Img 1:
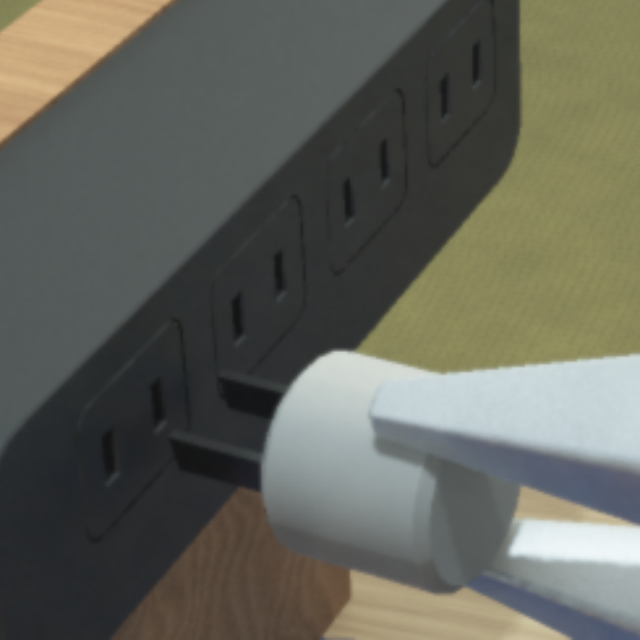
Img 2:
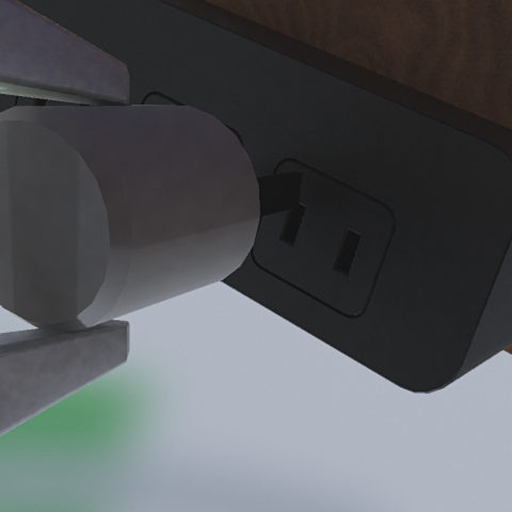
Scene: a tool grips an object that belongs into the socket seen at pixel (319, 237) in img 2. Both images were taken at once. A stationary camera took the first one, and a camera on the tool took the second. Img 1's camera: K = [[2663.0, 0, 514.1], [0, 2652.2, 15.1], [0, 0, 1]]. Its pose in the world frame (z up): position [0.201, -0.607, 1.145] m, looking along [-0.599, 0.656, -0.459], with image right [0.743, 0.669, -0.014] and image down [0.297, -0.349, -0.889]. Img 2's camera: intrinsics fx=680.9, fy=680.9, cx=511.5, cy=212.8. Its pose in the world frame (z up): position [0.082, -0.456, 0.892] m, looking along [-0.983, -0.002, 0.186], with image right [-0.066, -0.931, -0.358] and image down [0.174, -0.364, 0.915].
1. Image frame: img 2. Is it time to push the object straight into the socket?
No. Swing the object's rear end 6.3 degrees up in the image and 3.2 degrees away from the camera, pivoting on its tip. Twist it 10.5 degrees clockwise, as seen from its rear end. Move the object 10.6 mm down in the image and 8.4 mm toward the camera. Then push it straight in.
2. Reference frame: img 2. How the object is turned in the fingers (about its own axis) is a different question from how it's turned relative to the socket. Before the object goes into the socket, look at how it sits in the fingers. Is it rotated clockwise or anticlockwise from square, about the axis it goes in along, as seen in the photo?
It's rotated clockwise from square.
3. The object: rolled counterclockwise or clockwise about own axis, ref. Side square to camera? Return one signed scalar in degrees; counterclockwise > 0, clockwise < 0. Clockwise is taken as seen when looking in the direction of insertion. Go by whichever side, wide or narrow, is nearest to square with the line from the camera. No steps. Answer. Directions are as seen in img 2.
-20.4
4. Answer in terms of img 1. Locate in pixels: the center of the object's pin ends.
(199, 418)
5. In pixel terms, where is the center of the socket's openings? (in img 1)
(135, 429)
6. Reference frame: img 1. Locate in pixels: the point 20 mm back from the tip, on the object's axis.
(319, 450)
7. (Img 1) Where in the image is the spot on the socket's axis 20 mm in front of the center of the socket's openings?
(266, 463)
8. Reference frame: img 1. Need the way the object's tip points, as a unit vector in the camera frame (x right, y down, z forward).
[-0.87, -0.15, 0.47]
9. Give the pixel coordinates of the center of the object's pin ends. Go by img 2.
(268, 181)
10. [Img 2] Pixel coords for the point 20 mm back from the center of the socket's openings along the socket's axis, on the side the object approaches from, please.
(238, 247)
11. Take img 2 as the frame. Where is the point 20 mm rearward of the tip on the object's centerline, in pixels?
(185, 196)
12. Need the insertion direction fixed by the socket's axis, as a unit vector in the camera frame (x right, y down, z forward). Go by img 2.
[0.36, -0.05, 0.93]
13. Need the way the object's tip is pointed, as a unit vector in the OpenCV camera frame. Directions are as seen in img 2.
[0.29, -0.16, 0.94]
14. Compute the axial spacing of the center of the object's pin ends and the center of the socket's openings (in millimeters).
2.5 mm
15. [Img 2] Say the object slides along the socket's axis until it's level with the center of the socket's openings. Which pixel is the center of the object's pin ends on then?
(277, 181)
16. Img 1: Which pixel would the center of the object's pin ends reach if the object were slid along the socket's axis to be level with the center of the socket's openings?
(183, 414)
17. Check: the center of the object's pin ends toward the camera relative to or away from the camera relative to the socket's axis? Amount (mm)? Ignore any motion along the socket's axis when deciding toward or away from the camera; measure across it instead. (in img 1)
away, 13.1 mm
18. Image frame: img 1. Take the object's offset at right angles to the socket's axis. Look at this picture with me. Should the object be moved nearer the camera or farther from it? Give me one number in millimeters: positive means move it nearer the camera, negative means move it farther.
+13.1 mm
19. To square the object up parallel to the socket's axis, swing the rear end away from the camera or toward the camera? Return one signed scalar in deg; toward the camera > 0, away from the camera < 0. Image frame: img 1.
-7.0
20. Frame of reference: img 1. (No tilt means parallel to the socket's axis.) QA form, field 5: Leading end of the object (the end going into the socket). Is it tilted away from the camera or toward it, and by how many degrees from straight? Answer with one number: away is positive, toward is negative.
7.0°
